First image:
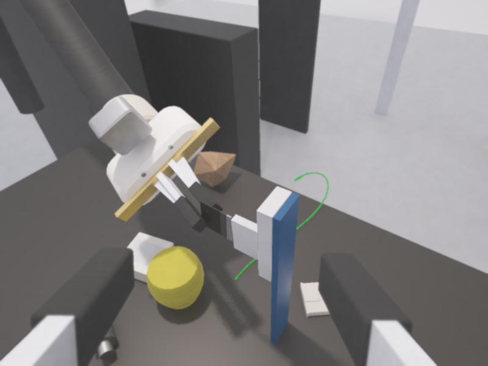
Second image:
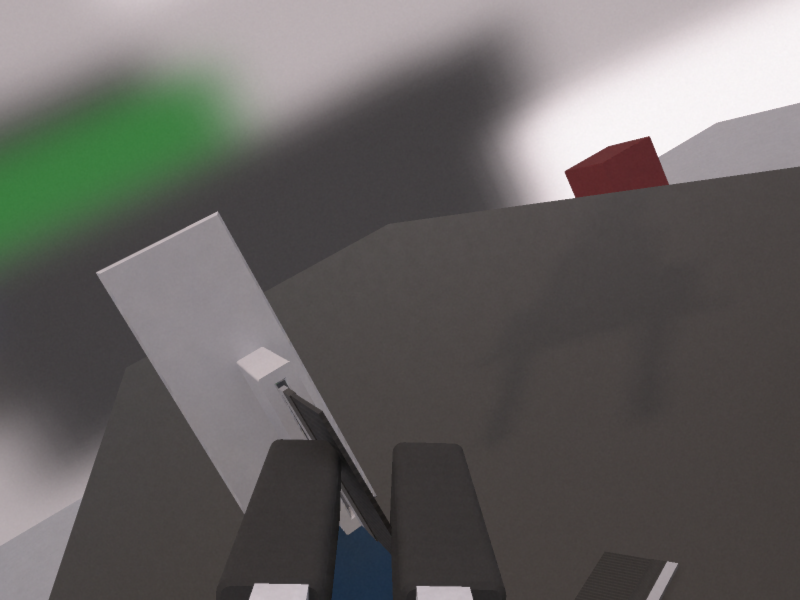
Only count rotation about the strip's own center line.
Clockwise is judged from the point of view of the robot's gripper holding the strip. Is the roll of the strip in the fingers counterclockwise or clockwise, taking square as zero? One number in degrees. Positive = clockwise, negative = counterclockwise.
-33

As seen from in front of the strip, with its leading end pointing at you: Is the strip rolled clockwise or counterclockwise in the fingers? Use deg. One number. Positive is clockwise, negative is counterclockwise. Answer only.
33

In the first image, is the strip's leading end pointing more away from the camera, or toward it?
toward

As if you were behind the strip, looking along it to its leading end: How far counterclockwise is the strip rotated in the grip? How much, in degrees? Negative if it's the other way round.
33
